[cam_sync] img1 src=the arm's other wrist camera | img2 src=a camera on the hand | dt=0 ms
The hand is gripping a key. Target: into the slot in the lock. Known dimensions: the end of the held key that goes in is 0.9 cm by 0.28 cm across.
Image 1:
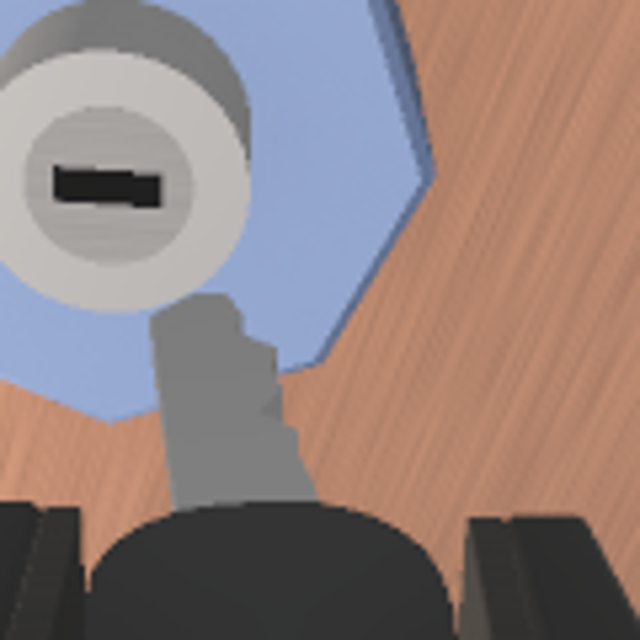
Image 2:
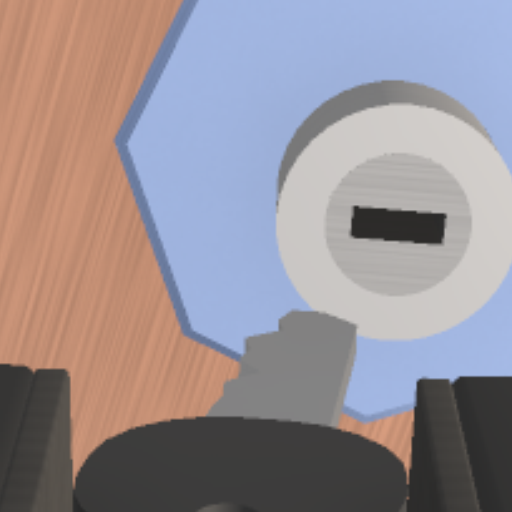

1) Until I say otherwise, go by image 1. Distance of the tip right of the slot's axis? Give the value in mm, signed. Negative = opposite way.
9.1
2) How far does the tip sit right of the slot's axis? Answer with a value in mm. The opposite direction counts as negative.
9.1
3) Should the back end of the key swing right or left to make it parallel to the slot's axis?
Left
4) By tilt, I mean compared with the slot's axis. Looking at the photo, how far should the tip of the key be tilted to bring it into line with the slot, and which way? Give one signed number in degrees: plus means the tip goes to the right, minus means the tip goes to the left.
7°
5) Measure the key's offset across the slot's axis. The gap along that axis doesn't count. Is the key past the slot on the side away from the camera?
No
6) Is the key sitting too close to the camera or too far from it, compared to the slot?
Too close
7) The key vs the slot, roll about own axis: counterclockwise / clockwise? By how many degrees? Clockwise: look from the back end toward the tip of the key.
Counterclockwise, 3°
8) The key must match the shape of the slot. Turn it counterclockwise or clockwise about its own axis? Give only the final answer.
Clockwise
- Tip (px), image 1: (208, 310)
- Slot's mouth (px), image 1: (108, 187)
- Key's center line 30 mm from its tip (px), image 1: (253, 550)
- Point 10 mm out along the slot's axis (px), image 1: (99, 237)
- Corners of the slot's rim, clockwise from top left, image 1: (54, 165), (163, 174), (162, 208), (54, 200)
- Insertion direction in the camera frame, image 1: [-0.02, -0.56, 0.83]
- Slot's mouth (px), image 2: (398, 225)
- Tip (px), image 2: (307, 326)
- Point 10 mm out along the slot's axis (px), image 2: (405, 252)
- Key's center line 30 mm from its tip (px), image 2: (259, 457)
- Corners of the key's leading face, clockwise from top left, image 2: (292, 310), (323, 312), (322, 342), (291, 340)
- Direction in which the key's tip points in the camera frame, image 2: [0.12, -0.31, 0.94]
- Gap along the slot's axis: 26.4 mm
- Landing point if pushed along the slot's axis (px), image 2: (304, 243)
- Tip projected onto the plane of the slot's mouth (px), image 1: (217, 166)
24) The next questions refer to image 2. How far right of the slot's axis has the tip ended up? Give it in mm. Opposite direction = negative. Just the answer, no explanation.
-9.7
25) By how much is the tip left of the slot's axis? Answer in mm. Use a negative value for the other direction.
9.7
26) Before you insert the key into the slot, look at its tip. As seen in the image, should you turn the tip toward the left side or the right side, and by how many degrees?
The left side, 7 degrees
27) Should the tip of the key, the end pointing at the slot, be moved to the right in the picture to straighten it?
No
